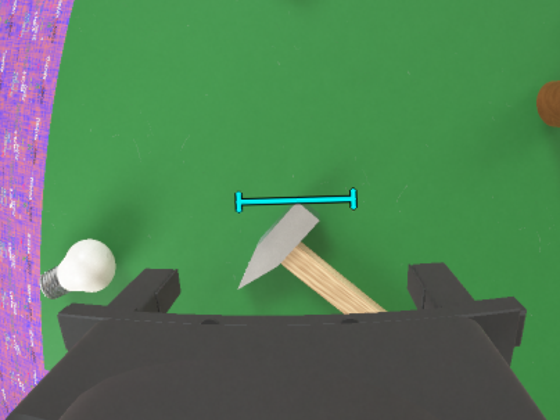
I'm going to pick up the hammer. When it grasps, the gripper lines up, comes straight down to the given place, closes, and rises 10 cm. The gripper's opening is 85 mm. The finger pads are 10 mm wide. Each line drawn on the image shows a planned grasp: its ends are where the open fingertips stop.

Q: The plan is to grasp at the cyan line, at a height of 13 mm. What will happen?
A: It slips out as the fingers close.
